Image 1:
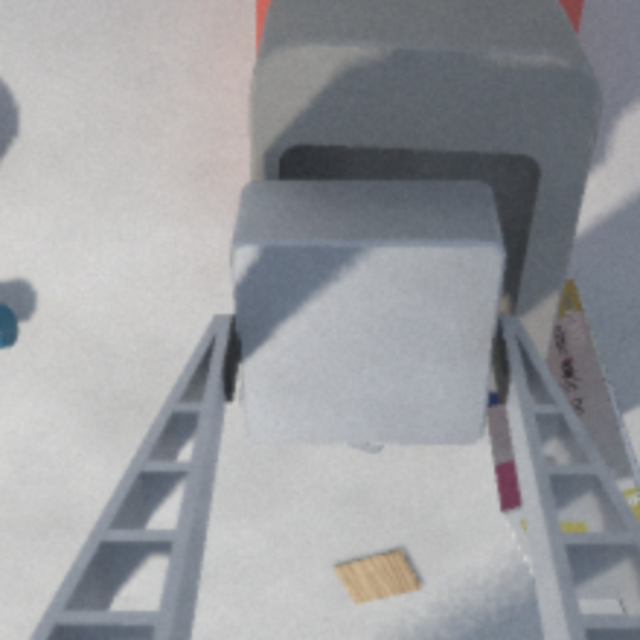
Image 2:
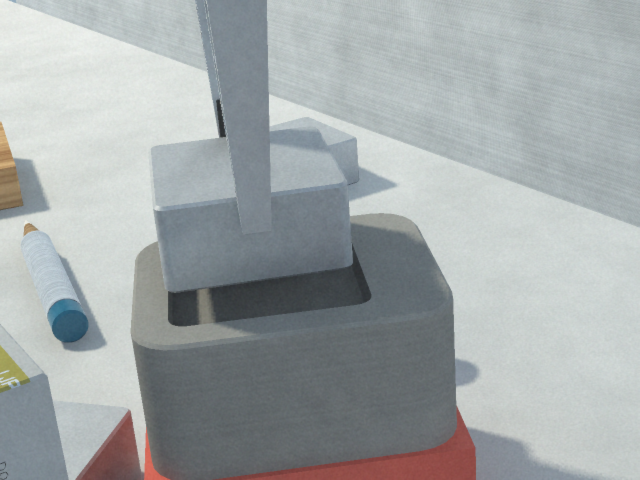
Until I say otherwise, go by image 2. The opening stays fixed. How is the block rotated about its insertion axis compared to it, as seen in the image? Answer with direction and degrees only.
counterclockwise 2 degrees
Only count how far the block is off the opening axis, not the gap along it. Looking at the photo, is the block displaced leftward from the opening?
Yes
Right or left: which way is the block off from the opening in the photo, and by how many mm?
Left, 2.4 mm
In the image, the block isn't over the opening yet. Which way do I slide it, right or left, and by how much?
Right, 2.4 mm
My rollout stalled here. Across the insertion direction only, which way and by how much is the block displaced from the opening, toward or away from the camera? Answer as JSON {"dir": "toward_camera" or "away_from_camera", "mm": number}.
{"dir": "away_from_camera", "mm": 6.8}
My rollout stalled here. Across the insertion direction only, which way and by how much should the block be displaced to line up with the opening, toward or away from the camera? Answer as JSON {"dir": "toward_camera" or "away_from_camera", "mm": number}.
{"dir": "toward_camera", "mm": 6.8}
